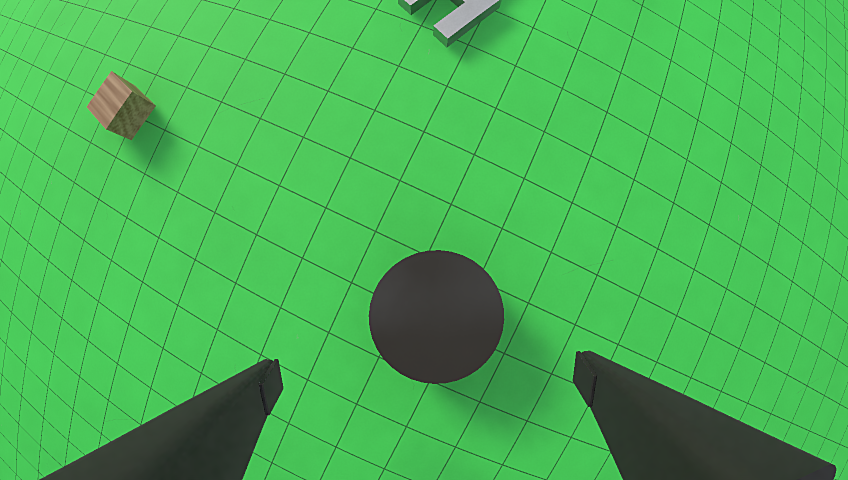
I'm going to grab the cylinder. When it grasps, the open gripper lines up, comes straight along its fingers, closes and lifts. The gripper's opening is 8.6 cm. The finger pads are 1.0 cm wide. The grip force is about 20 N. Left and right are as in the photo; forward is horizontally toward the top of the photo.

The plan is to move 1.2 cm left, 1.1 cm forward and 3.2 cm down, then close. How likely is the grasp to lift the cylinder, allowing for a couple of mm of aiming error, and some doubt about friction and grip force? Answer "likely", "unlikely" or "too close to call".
likely

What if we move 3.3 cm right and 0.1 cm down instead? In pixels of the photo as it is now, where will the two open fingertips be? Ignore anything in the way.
(391, 378) and (666, 357)

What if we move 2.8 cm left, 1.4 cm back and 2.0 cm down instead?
(228, 390) and (471, 394)

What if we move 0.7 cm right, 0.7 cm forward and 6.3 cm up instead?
(199, 431) and (731, 403)
